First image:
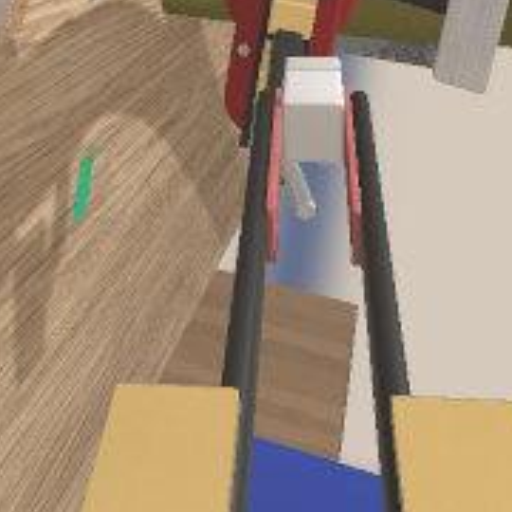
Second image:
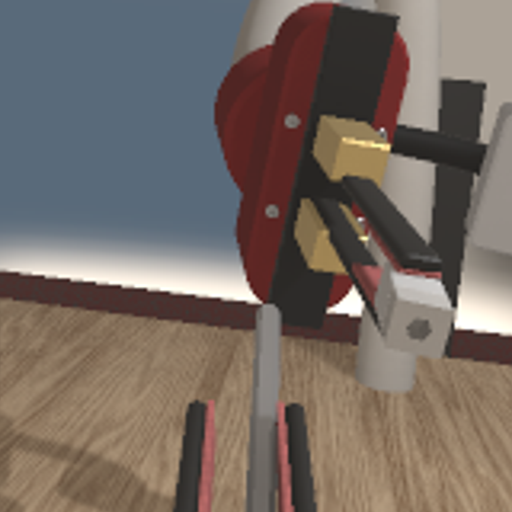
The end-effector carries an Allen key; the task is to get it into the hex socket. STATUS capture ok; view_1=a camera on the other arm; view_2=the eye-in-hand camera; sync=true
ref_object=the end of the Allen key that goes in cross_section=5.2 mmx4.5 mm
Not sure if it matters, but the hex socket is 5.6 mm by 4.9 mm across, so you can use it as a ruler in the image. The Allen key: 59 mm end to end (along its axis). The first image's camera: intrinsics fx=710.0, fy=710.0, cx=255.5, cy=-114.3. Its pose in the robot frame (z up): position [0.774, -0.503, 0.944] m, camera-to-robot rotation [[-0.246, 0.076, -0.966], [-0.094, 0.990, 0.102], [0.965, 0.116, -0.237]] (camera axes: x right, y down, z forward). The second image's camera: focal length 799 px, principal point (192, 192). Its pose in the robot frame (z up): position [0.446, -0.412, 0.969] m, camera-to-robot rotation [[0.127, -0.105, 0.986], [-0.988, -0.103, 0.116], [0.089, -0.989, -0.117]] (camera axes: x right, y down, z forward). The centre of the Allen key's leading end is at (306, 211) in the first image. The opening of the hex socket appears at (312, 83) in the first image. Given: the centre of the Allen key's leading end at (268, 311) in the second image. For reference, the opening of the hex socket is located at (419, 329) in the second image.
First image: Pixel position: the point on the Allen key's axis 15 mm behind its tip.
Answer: (292, 175)
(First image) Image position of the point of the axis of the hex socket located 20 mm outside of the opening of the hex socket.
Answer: (312, 53)
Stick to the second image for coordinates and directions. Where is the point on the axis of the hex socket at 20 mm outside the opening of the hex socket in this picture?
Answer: (434, 375)
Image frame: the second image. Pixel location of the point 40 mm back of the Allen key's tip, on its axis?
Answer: (262, 458)
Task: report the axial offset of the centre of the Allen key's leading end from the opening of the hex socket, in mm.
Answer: 4.0 mm
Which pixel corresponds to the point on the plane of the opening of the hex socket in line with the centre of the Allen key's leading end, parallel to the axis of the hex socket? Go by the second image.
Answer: (268, 304)
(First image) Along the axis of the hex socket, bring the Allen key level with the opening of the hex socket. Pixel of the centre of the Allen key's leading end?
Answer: (306, 221)
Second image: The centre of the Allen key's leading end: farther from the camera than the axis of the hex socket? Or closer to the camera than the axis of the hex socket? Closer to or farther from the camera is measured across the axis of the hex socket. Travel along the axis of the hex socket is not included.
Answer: Closer
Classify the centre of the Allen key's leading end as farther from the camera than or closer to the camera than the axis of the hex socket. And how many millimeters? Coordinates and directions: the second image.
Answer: Closer, 9.7 mm
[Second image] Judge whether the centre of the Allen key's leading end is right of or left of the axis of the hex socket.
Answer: Left
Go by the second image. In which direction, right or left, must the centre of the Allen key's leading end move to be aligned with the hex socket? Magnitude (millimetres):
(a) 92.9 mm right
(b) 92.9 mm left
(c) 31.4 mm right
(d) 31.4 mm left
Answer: c
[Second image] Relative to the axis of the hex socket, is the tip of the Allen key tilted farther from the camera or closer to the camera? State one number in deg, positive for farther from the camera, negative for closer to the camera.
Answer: -14
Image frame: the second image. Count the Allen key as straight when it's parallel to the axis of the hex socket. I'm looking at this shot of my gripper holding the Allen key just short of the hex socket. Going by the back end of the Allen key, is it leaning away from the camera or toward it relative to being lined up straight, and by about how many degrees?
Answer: Away from the camera, 14°
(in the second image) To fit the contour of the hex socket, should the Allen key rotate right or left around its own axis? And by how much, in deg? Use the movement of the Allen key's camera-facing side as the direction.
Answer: Hard to tell from this view: probably between 3 degrees left and 28 degrees right. A closer look or another angle would help.
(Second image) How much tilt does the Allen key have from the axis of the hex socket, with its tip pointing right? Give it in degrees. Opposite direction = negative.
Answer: +2
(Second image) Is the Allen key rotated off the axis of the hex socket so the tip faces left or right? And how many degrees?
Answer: Right, 2 degrees
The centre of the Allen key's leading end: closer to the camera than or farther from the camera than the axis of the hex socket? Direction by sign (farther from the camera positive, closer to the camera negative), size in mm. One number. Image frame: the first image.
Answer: +32.8
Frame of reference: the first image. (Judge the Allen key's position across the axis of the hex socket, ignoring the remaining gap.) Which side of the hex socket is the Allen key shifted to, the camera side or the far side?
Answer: The far side, 32.8 mm.
